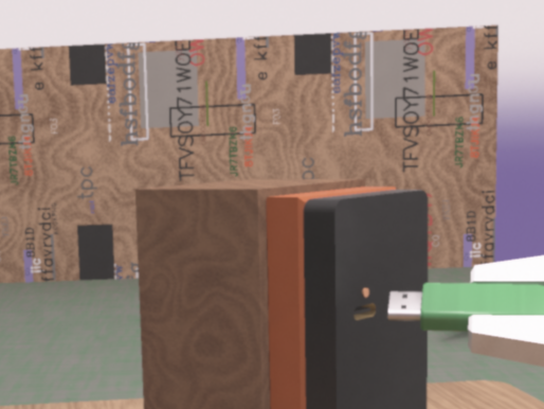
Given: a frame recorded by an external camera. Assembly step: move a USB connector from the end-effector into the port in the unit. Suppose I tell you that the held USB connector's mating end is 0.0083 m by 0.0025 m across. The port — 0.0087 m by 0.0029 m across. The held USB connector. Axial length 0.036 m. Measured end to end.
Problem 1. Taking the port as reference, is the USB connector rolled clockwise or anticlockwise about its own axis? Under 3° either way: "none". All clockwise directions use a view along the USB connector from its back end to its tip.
Anticlockwise

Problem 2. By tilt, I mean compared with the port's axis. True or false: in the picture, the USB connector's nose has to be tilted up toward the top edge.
True

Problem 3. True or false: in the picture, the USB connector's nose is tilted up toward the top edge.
False

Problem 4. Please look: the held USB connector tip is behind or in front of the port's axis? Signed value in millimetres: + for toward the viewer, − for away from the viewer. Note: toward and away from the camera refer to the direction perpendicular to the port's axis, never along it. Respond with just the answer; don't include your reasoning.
3

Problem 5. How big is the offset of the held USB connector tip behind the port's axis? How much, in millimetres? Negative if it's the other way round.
-3

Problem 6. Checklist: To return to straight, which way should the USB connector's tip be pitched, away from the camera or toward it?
The tip should be pitched 27.9° away from the camera.

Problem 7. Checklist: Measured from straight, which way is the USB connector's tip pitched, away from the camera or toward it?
The tip is pitched 27.9° toward the camera.

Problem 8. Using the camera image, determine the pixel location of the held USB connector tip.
(388, 305)

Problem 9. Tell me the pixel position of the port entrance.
(364, 311)

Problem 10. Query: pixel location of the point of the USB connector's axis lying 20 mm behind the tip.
(486, 307)

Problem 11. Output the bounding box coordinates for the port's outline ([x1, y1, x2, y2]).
[353, 303, 375, 319]

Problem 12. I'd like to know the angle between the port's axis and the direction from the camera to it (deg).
56.8

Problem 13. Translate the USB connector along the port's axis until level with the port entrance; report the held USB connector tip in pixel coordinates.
(358, 303)

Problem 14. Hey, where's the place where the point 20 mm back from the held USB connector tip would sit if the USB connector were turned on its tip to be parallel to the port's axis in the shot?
(474, 312)
